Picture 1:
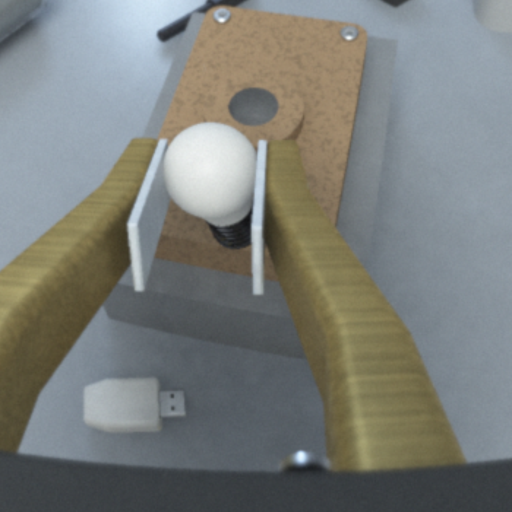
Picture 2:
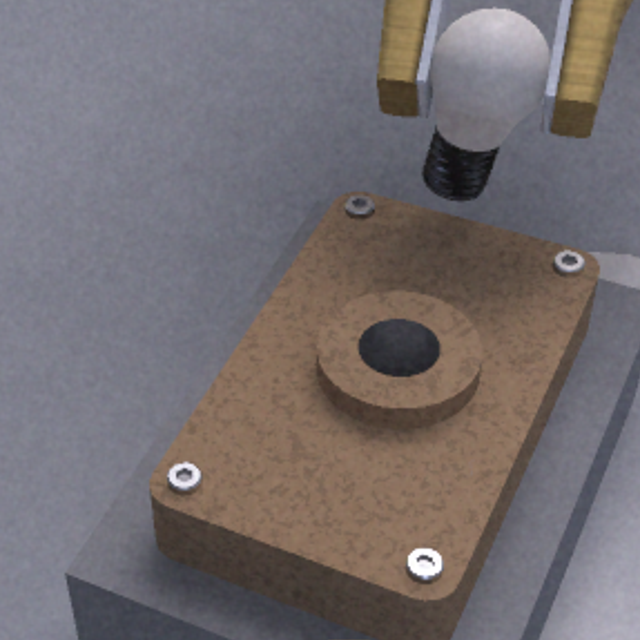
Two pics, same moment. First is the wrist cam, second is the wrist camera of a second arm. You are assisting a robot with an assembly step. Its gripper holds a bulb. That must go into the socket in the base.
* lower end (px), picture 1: (238, 228)
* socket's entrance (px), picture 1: (253, 106)
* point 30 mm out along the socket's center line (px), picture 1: (249, 26)
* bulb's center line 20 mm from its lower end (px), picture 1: (216, 183)
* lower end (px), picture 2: (452, 181)
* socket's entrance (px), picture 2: (399, 347)
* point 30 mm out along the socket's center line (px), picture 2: (409, 206)
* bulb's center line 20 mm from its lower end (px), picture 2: (482, 92)
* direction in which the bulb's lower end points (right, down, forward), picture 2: [-0.11, 0.66, 0.74]
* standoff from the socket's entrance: 3.7 mm
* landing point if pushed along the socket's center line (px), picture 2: (451, 197)
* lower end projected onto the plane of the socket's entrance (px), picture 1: (238, 236)
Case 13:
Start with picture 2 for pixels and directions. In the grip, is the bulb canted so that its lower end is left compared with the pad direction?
yes
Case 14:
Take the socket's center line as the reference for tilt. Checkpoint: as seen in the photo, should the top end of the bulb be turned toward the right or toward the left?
left
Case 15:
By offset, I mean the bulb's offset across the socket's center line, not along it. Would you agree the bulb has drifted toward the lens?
No
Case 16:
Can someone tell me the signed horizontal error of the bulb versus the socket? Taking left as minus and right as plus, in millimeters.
+6.7 mm
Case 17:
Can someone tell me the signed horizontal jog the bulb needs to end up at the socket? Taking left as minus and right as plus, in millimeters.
-6.7 mm
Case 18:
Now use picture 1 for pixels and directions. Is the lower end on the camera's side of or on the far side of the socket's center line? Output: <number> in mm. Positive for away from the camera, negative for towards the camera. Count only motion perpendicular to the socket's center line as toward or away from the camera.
-39.7
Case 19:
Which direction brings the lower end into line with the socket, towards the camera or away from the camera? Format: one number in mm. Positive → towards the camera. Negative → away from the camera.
-39.7
